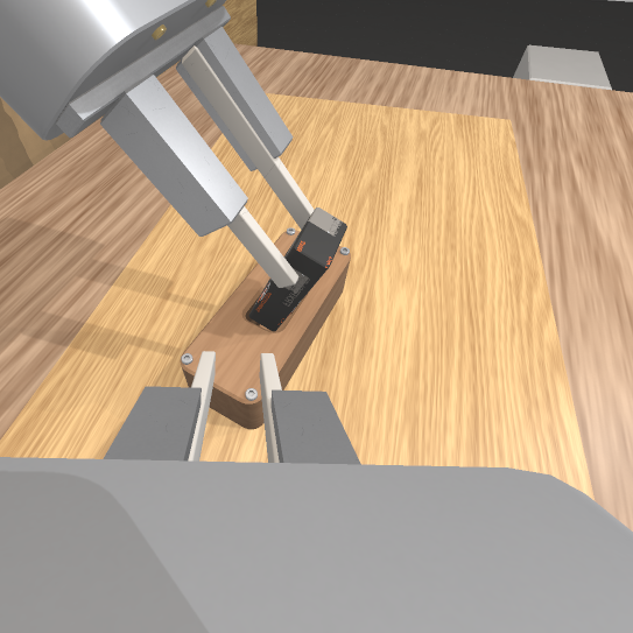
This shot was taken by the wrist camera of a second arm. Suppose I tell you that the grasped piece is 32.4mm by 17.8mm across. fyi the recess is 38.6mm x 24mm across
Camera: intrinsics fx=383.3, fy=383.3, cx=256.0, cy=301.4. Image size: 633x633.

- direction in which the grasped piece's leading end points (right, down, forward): [-0.32, 0.49, 0.81]
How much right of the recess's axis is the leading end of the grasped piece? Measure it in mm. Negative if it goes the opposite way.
-2.3
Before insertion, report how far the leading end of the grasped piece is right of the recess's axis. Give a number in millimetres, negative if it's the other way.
-2.3
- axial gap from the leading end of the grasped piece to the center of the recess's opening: 4.8 mm
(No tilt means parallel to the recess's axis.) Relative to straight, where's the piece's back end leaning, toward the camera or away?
It's leaning toward the camera.
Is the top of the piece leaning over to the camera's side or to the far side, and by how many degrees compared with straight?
To the camera's side, 7 degrees.
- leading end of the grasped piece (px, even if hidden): (272, 305)
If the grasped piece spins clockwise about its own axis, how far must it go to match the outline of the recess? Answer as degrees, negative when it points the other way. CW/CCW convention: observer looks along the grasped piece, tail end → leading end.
7
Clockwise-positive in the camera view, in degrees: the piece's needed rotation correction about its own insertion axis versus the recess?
7°
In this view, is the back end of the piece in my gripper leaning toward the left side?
No
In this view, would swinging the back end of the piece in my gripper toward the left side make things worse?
No
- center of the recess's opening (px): (275, 301)
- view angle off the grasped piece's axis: 37°
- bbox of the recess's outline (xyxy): [242, 274, 308, 333]
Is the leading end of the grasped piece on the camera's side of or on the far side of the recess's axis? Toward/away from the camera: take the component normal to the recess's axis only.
camera's side
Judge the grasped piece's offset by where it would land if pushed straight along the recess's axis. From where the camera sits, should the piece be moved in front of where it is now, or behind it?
behind
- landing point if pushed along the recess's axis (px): (271, 310)
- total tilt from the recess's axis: 21°
